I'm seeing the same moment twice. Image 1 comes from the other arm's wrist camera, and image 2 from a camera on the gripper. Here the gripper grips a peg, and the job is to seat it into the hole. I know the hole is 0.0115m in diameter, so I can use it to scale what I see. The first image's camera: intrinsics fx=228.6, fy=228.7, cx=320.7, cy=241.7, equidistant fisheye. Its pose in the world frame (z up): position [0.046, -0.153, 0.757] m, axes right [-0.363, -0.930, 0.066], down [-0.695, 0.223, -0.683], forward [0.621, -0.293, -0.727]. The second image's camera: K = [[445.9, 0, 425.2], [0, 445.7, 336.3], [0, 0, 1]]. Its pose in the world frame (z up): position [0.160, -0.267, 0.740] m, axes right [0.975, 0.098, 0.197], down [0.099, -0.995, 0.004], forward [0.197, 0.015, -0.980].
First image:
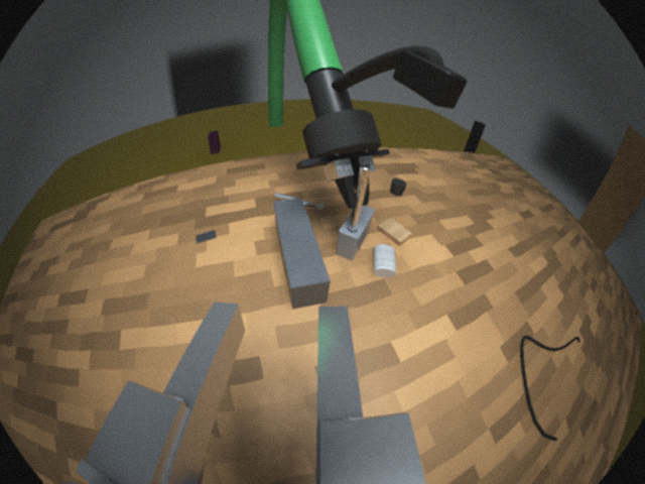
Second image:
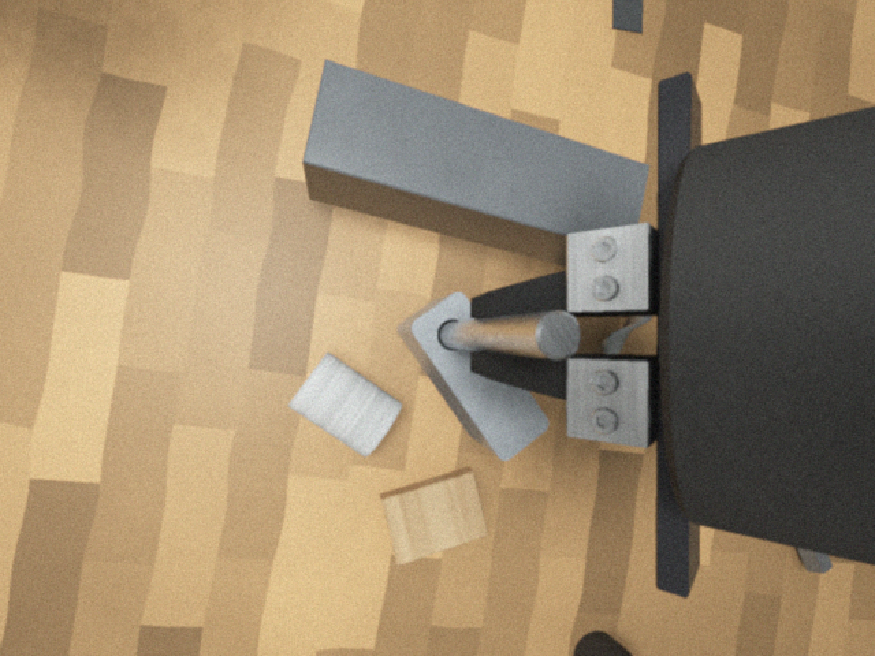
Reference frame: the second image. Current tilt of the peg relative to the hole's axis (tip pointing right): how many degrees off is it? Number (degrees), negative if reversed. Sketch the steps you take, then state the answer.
Tip at (452, 335)
50 mm back along its center line: (504, 335)
If it were straight, that would be at (504, 335)
The difference has a component of 0.0 px right
At about 3.79 px/mm, that's 0.0 / 3.79 = 0.0 mm
Its rear end leans asin(0.0 / 50) = 0° that way
Answer: 0

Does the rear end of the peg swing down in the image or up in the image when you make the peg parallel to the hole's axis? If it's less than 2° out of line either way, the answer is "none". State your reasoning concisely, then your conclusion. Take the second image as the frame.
Tip at (452, 335)
50 mm back along its center line: (504, 335)
If it were straight, that would be at (504, 335)
The difference has a component of 0.0 px up in the image
At about 4.01 px/mm, that's 0.0 / 4.01 = 0.0 mm
Its rear end leans asin(0.0 / 50) = 0° that way
Answer: none

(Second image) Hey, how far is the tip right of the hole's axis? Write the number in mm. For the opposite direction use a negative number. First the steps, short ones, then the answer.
Tip at (452, 335), hole at (452, 334)
Gap along the axis ≈ 0.1 mm
Pushed straight in, it lands at (452, 335)
Its miss has a component of 0.2 px left
Scale that way ≈ 2.69 px/mm
Offset = 0.2 / 2.69 = 0.1 mm
Answer: -0.1
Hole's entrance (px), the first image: (352, 229)
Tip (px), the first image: (352, 228)
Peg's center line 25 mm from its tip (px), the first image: (356, 211)
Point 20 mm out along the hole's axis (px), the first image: (355, 215)
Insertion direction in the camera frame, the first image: [-0.07, 0.68, 0.73]
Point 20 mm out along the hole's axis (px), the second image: (468, 334)
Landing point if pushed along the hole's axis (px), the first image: (352, 229)
